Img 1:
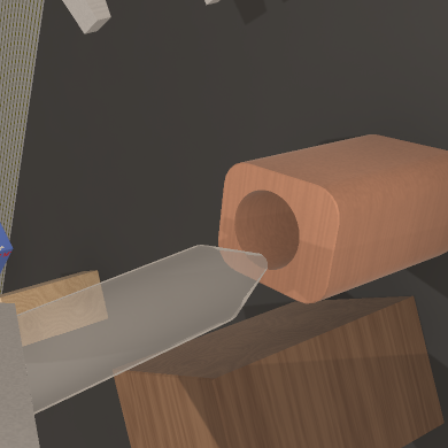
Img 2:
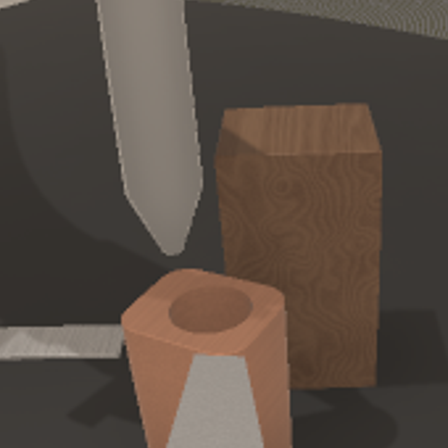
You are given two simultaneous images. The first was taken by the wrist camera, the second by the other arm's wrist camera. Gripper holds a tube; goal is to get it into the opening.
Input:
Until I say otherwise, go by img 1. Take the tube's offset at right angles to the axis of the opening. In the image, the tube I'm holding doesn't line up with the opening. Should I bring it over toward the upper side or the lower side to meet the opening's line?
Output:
upper
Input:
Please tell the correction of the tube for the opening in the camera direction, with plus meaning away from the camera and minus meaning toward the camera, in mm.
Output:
+9.1 mm
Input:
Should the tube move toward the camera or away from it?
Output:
away
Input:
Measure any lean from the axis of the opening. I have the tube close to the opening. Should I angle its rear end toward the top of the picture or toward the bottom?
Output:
Top
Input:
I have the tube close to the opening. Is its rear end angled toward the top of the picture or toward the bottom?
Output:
Bottom
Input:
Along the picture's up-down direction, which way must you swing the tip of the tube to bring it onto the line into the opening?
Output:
Downward
